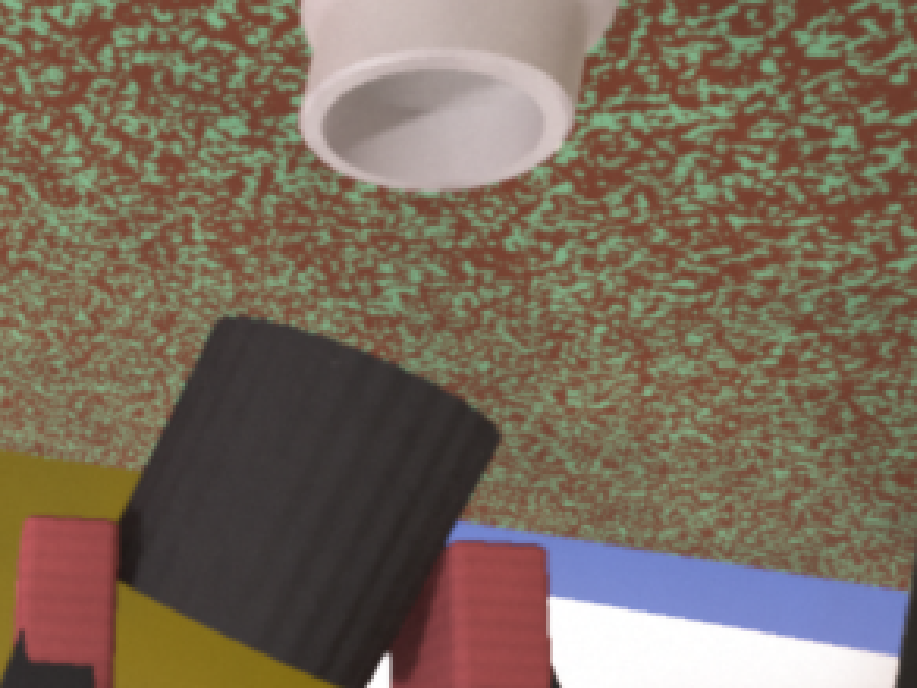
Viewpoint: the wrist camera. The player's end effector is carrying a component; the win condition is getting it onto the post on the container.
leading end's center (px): x=353, y=380
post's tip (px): x=429, y=130
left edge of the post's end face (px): x=304, y=125
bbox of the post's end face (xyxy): [304, 57, 566, 190]
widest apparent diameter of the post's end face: 261 px
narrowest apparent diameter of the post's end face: 133 px
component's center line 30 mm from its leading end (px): x=227, y=628
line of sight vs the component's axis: 79.6°
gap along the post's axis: 26.4 mm
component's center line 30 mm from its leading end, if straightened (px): x=300, y=651
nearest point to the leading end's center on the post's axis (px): x=383, y=369
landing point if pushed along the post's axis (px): x=397, y=152

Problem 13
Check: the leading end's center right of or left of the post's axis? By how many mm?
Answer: left, 2.8 mm

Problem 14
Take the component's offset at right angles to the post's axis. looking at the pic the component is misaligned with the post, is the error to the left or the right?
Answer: to the left

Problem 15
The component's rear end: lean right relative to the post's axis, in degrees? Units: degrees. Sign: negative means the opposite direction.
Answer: -16.0

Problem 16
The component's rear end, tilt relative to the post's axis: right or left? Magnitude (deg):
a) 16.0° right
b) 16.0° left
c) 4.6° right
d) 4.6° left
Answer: b

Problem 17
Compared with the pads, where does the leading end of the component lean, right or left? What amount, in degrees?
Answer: right, 21.7°

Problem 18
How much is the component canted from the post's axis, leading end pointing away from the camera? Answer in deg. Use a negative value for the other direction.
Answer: -8.1

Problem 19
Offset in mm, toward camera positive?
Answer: -4.5 mm

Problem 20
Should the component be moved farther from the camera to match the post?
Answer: No
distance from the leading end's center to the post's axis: 5.3 mm
